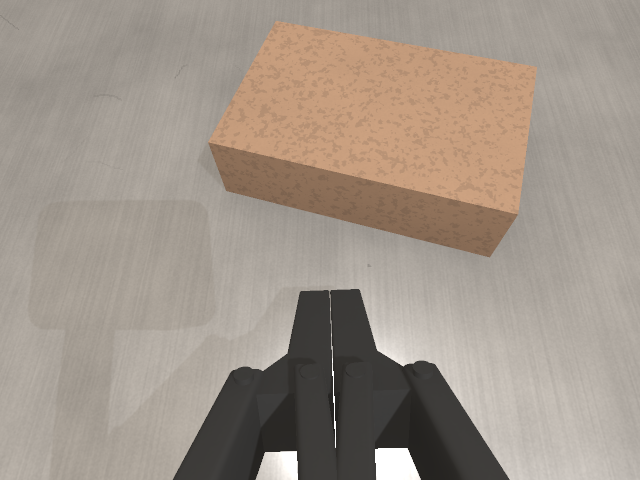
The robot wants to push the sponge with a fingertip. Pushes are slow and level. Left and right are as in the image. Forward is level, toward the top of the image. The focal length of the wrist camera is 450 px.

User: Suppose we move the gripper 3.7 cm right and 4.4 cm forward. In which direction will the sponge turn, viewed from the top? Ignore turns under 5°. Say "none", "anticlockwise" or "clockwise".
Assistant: anticlockwise

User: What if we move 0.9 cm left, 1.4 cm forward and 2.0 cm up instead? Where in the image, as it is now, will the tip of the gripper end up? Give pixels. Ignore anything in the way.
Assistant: (297, 244)

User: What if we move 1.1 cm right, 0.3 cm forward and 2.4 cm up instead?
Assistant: (370, 273)

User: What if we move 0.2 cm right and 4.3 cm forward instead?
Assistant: (333, 202)

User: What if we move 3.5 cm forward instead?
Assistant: (329, 220)
